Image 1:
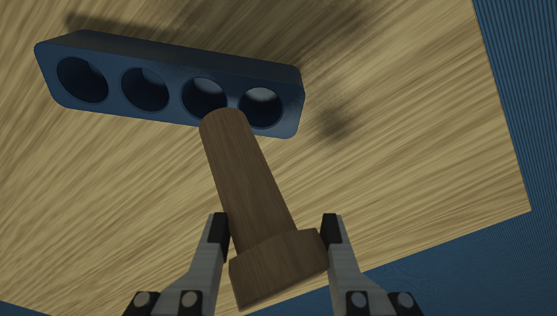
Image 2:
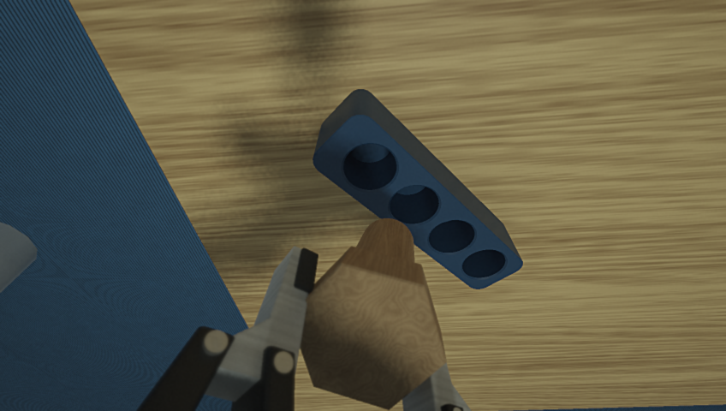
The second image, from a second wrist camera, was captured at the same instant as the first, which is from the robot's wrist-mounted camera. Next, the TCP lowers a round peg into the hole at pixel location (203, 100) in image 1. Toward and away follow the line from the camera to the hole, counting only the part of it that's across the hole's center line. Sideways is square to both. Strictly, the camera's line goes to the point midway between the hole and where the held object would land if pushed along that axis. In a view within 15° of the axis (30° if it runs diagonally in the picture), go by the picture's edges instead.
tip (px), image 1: [223, 125]
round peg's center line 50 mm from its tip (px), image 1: [250, 197]
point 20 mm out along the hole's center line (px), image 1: [197, 112]
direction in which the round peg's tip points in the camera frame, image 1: [-0.38, -0.78, 0.50]
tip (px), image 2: [387, 243]
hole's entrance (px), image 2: [414, 206]
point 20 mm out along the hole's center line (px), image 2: [418, 226]
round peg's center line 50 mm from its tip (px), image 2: [379, 277]
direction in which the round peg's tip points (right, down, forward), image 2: [0.14, -0.16, 0.98]
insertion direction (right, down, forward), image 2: [0.00, -0.62, 0.79]
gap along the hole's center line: 45.7 mm
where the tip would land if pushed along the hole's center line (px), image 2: [383, 195]
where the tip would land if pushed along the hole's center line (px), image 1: [234, 95]

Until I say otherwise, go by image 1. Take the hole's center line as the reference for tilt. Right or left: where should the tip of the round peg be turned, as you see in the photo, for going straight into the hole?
right

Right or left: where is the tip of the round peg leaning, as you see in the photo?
left

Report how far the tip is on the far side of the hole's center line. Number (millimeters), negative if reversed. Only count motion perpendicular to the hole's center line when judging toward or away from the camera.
-15.5

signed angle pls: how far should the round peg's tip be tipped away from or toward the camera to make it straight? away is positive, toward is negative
+5°

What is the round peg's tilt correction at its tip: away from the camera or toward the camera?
The tip needs 5° away from the camera.

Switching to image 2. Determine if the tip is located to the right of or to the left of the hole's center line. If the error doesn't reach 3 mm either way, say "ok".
left

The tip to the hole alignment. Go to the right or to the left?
right
